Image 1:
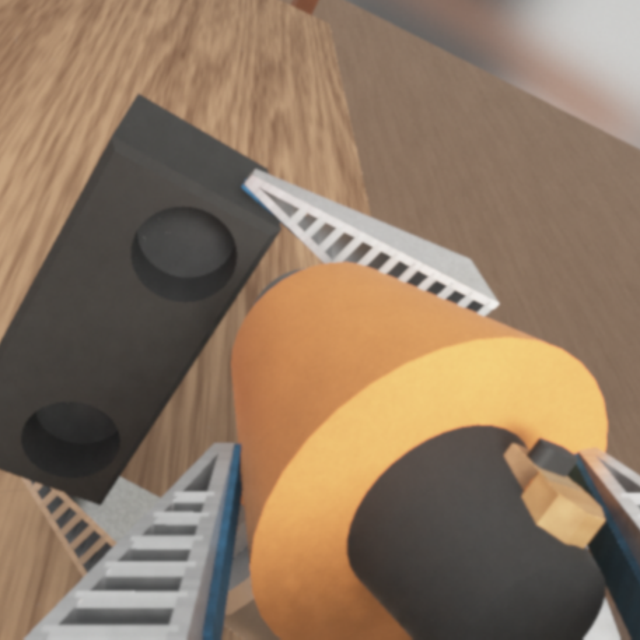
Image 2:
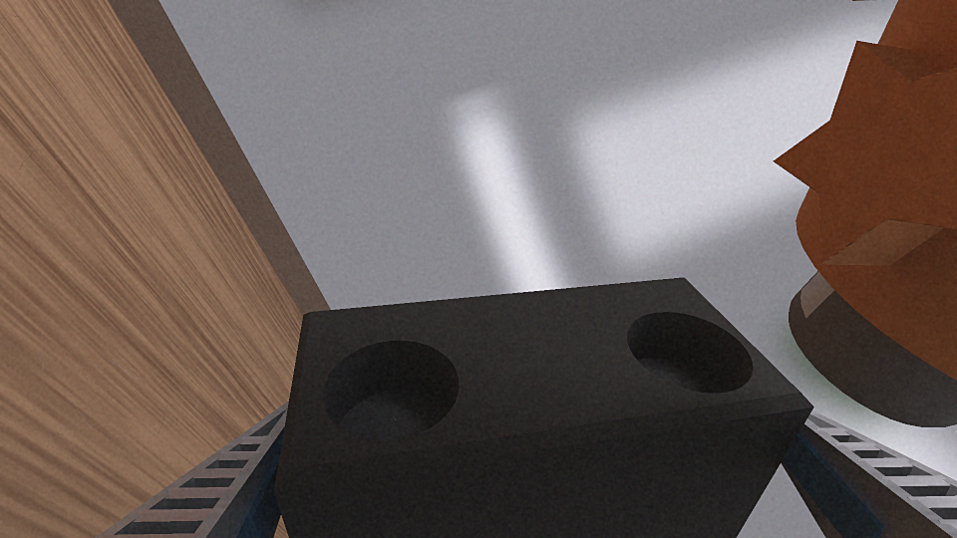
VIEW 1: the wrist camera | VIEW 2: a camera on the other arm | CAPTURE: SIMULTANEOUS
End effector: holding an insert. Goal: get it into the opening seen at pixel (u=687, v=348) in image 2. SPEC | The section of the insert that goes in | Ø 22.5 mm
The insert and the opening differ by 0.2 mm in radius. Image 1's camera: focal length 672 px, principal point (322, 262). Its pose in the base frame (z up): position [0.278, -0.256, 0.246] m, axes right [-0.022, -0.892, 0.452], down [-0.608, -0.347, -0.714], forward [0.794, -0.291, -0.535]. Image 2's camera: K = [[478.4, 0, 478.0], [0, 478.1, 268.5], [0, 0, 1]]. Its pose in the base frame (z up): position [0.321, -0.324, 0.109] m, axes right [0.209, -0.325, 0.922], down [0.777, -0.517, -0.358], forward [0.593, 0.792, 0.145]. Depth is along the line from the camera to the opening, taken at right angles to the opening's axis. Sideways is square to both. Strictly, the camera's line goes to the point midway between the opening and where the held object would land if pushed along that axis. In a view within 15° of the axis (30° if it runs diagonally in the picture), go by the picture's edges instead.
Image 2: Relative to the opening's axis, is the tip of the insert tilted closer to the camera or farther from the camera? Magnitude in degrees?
Farther, 3°

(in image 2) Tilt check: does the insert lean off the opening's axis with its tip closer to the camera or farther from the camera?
Farther

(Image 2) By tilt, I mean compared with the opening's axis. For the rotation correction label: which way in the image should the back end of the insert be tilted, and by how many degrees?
Left, 14°

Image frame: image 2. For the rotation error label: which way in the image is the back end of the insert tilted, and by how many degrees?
Right, 14°

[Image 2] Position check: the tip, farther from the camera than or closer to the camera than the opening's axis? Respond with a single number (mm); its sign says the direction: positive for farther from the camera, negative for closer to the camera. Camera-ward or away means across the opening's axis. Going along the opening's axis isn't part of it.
-9

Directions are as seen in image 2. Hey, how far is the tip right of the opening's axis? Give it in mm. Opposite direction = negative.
23

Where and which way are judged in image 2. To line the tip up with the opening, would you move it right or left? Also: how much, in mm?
Left, 23 mm

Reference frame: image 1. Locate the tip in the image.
(300, 316)

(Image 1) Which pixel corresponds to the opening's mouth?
(184, 255)

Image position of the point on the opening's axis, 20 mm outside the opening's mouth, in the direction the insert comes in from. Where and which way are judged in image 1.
(179, 296)

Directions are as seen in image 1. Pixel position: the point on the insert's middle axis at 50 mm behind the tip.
(422, 482)

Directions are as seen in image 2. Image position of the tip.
(868, 353)

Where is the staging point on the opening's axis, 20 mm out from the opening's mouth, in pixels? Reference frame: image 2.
(719, 260)

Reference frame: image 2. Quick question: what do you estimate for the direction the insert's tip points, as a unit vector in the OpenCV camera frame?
[-0.18, 0.71, 0.68]

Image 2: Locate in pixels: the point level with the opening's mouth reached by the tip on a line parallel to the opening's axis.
(812, 442)

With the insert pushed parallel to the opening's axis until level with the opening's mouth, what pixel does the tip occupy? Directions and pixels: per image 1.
(291, 277)

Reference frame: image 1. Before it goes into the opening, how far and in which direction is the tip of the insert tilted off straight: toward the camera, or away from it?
2° toward the camera

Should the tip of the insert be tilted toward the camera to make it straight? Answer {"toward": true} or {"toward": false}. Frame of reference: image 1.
{"toward": false}
